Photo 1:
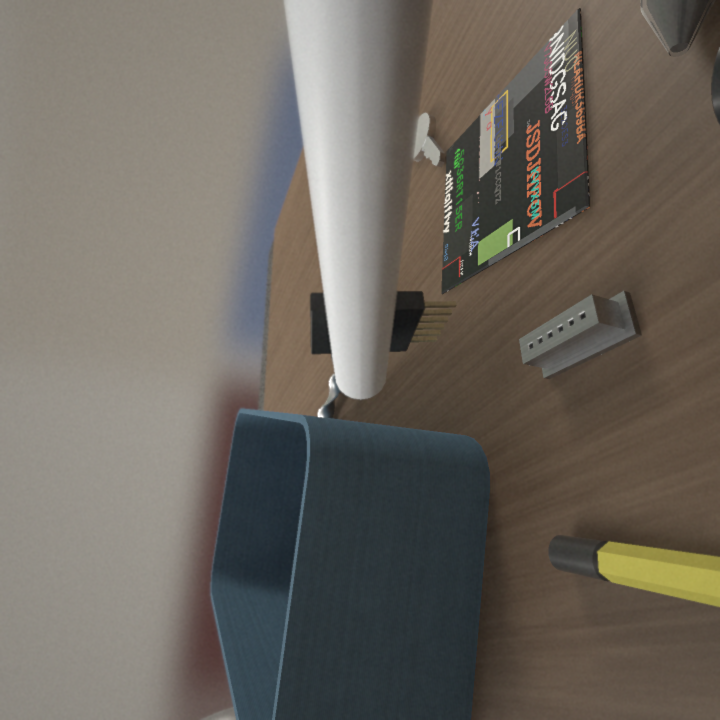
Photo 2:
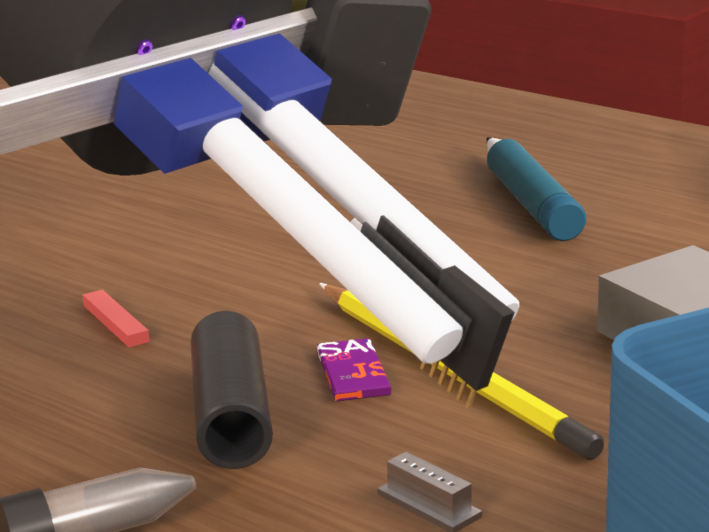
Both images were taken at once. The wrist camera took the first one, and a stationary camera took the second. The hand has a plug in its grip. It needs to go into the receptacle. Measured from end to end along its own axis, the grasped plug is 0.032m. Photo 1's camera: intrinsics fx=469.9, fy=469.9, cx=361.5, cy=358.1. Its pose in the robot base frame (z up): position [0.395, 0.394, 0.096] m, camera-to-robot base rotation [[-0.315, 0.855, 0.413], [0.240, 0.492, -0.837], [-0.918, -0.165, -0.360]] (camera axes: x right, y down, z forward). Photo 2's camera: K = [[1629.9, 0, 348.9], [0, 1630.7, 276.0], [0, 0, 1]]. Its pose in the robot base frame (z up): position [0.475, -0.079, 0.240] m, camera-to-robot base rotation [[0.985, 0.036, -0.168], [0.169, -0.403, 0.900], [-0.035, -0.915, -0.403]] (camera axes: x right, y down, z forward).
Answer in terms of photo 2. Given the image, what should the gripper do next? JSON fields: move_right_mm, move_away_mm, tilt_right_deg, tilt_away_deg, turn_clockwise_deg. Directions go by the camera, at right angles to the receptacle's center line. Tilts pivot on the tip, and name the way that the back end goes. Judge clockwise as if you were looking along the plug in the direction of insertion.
{"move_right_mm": -4.7, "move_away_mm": 4.0, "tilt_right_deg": -16, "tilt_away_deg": 9, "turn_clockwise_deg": 0}
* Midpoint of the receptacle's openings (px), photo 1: (554, 331)
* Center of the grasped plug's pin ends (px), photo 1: (445, 322)
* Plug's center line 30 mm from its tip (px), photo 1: (319, 325)
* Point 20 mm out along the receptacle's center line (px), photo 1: (489, 316)
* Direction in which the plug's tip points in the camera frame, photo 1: [0.99, -0.03, 0.12]
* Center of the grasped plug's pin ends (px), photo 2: (445, 387)
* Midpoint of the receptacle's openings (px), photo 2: (428, 472)
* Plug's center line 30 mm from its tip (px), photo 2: (476, 296)
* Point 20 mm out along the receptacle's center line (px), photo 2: (427, 407)
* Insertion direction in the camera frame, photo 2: [0.04, 0.91, 0.40]
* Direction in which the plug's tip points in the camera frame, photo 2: [-0.23, 0.81, 0.54]
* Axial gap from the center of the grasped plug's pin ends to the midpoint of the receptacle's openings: 28.1 mm
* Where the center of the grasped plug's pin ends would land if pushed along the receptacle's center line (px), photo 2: (446, 479)
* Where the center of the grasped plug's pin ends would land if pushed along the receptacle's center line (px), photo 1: (537, 343)
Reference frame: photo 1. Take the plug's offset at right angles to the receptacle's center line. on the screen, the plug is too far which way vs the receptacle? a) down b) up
a
